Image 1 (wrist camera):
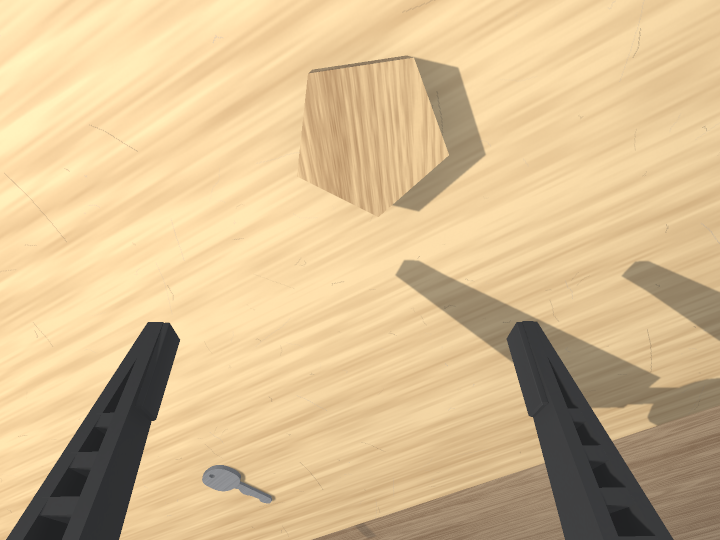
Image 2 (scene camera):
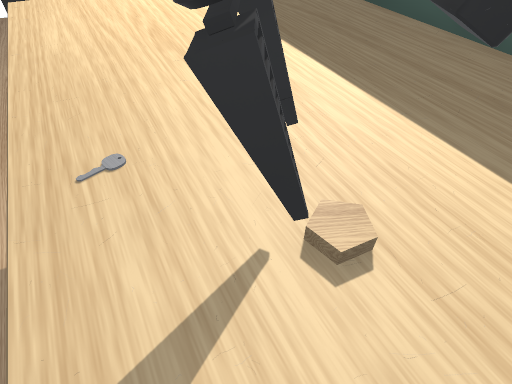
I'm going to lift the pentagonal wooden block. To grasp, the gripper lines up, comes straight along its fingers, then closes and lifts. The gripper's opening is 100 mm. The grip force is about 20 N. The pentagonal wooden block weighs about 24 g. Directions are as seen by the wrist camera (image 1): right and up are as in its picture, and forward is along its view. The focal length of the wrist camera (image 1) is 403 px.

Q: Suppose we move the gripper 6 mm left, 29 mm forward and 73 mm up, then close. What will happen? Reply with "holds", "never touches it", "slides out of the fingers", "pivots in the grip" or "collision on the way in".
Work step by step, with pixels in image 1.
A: Open fingertips: (196, 118) and (466, 123)
Their height above the table: 13 mm
Way in: clear.
The fingers overlap it by 7 mm from their tips.
Width at the pads: 51 mm
Once gripped, the pads press on it about 20° from head-on.
Weight: about 24 g
Center of mass: (368, 135)
The pads can hold that.
Answer: holds

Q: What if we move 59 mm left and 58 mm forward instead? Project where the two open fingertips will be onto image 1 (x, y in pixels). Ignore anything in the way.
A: (101, 310) and (329, 310)

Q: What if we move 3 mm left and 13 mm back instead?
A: (141, 338) and (517, 337)
